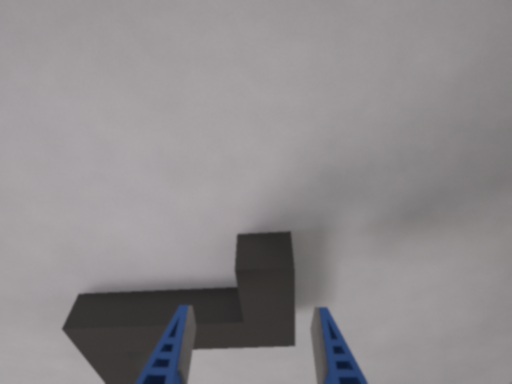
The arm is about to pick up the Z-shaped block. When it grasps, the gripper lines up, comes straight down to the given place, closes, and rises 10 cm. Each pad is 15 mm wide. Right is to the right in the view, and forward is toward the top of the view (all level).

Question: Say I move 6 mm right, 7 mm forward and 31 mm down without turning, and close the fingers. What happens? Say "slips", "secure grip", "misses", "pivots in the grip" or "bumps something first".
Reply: secure grip

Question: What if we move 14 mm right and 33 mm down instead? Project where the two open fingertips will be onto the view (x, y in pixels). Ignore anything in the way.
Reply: (233, 253) and (332, 254)

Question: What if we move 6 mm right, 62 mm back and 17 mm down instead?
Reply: (223, 351) and (308, 352)

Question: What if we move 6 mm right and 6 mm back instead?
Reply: (210, 324) and (324, 325)

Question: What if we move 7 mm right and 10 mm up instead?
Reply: (210, 339) and (334, 341)
